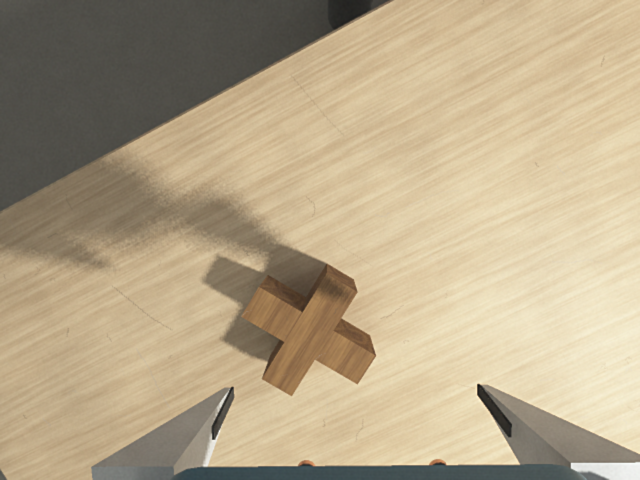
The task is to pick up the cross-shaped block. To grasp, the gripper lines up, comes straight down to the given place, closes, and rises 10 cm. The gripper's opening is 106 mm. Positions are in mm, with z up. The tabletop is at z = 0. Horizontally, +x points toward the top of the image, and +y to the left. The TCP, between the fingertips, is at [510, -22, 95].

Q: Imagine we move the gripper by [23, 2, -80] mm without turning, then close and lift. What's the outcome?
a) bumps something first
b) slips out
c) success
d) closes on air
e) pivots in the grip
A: a

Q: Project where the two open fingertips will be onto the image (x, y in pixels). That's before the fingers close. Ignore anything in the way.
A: [261, 293] and [427, 290]

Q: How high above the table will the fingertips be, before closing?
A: 15 mm

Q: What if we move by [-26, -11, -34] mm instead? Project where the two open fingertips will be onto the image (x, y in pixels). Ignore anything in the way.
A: [271, 405] and [470, 403]
